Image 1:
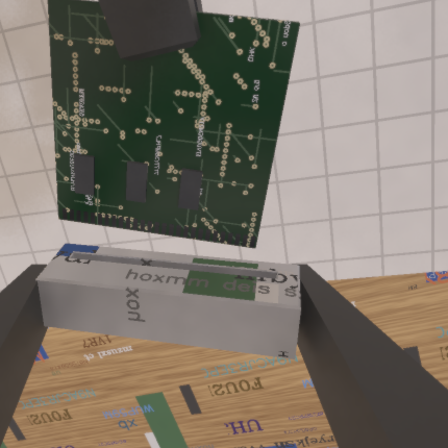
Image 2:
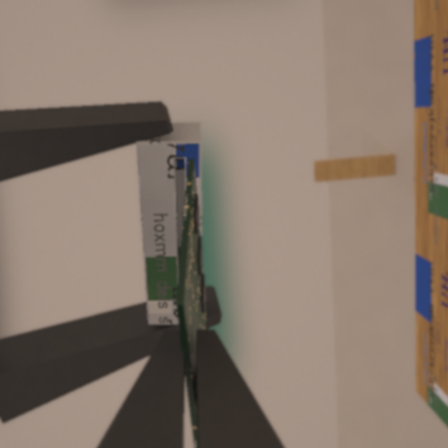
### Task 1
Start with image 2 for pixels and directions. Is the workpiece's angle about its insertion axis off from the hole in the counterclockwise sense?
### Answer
Yes.
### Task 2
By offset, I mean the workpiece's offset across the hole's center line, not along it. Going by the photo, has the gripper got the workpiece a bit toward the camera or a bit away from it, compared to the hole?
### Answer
A bit toward the camera, 5.1 mm.
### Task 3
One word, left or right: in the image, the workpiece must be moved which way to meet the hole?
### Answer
left
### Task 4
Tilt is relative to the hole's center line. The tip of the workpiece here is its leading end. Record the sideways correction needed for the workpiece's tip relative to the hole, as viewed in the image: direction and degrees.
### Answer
Left, 3°
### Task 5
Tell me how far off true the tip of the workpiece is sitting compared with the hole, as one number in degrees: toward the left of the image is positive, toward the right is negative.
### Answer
-3°
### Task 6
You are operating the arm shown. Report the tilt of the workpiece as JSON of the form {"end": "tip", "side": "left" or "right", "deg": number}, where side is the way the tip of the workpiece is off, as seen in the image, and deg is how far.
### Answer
{"end": "tip", "side": "right", "deg": 3}
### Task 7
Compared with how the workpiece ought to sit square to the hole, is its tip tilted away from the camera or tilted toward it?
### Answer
Toward it
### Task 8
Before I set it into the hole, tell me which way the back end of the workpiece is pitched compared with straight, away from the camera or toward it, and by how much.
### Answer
Away from the camera by 6°
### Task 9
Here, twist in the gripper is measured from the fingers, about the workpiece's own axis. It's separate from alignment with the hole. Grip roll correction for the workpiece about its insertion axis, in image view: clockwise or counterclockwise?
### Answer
clockwise
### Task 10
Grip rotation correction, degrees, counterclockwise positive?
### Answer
-4°
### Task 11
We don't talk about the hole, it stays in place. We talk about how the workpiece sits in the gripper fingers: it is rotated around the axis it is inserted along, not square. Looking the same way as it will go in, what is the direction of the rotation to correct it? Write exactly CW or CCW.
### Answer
CW
